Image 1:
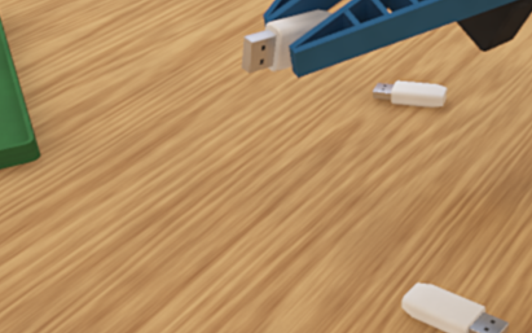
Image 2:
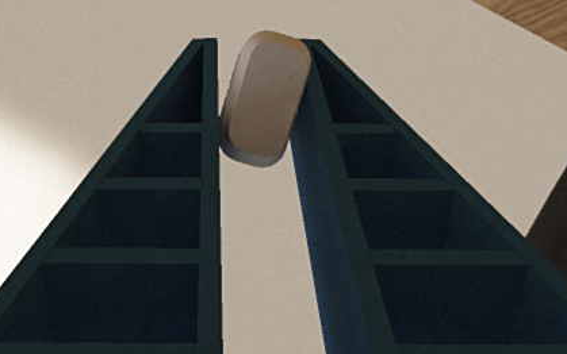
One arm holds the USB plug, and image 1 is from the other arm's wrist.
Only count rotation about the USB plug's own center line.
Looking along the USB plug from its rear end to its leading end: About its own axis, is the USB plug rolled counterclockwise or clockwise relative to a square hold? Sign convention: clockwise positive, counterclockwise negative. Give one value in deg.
16.5
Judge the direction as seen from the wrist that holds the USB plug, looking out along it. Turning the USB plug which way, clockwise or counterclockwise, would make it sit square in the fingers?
counterclockwise
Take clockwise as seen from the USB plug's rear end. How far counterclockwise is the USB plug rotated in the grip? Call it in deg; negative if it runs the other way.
-16.5
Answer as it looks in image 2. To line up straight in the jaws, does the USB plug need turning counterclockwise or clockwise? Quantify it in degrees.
16.5 degrees counterclockwise
